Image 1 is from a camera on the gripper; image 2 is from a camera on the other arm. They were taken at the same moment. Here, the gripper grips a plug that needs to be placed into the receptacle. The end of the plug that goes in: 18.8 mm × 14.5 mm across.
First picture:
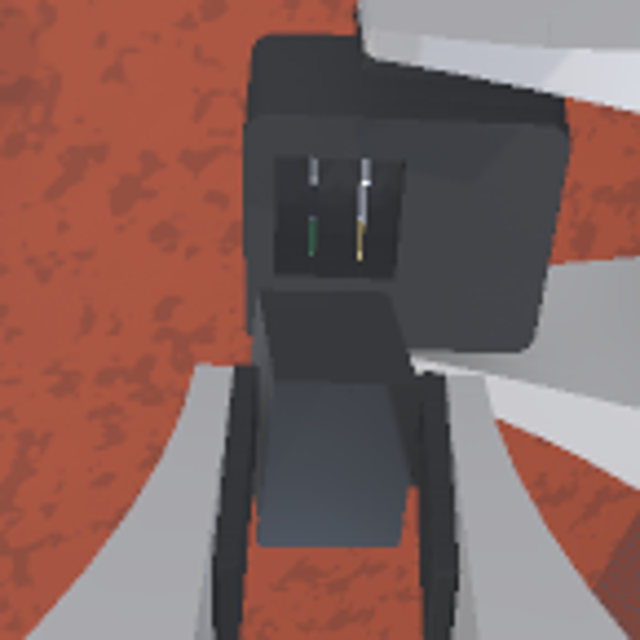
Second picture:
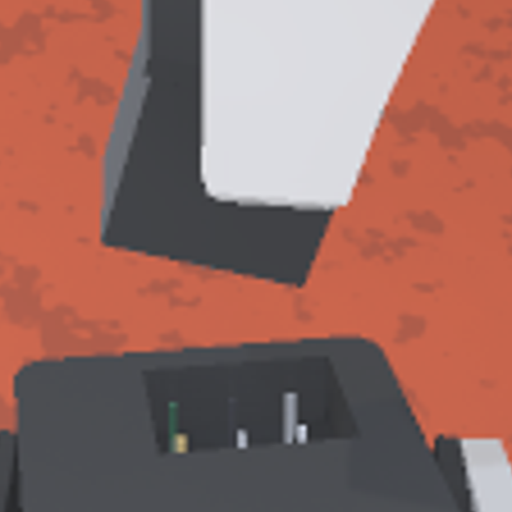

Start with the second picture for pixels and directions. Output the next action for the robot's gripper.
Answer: Tilt the plug's rear end 16 degrees left and 6 degrees farther from the camera, pivoting on its leading end. Turn it 5 degrees counterclockwise, as seen from its rear end. Move the plug 5 mm right and 1 mm closer to the camera. Then push it straight in.
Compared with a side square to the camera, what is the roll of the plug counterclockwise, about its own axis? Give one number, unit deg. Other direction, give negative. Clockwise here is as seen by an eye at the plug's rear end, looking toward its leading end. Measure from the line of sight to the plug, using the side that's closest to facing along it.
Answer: 12
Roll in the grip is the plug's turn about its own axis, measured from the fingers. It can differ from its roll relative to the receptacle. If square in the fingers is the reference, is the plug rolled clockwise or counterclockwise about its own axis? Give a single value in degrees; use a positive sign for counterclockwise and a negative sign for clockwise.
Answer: -4
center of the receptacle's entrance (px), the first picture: (337, 220)
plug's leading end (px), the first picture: (314, 362)
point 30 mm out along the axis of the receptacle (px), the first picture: (332, 414)
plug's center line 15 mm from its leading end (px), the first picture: (333, 441)
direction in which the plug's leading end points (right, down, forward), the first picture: [-0.12, -0.47, 0.87]
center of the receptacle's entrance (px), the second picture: (247, 402)
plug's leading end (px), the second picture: (199, 223)
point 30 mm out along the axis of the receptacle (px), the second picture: (251, 118)
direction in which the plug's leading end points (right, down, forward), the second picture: [-0.29, 0.79, 0.55]
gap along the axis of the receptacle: 19 mm
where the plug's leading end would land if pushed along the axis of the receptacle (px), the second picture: (200, 394)
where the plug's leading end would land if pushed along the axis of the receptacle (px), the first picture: (319, 246)
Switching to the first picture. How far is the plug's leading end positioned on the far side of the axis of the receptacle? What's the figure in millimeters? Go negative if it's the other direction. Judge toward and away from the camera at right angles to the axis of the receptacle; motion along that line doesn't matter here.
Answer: 4
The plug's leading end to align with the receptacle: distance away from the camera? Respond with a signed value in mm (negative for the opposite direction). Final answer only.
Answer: -4
